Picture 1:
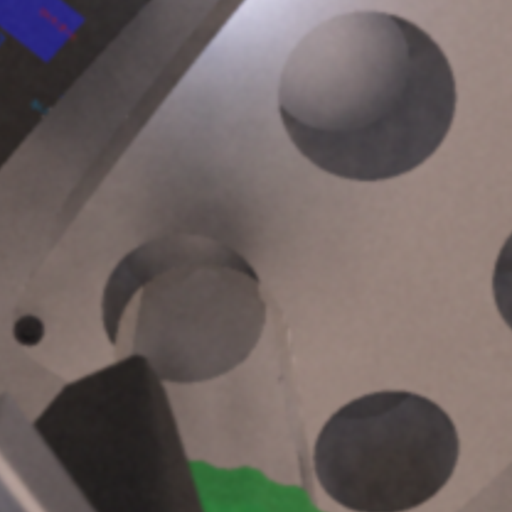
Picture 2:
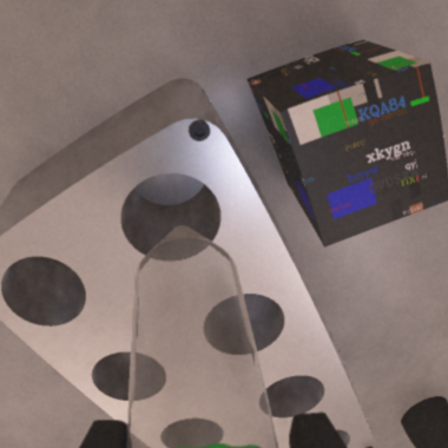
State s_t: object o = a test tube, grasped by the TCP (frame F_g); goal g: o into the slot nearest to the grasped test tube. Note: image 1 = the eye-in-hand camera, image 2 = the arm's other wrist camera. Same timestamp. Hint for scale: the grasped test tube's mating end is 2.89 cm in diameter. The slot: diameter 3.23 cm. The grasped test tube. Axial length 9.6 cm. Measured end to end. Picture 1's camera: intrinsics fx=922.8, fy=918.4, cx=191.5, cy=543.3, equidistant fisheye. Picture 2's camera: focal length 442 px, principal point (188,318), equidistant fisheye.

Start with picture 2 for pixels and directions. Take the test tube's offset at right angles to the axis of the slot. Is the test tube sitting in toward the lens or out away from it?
out
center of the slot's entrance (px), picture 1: (183,311)
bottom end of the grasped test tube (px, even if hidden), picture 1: (204,285)
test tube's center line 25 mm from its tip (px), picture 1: (203,341)
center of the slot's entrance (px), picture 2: (171,219)
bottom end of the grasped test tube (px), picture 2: (182,235)
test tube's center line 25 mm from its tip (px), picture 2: (186,280)
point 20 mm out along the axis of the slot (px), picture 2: (172,253)
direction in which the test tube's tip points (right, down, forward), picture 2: [-0.06, -0.66, 0.75]
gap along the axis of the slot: 0.2 mm
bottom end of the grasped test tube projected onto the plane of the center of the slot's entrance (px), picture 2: (182,234)
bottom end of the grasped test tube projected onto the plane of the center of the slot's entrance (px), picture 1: (204,285)
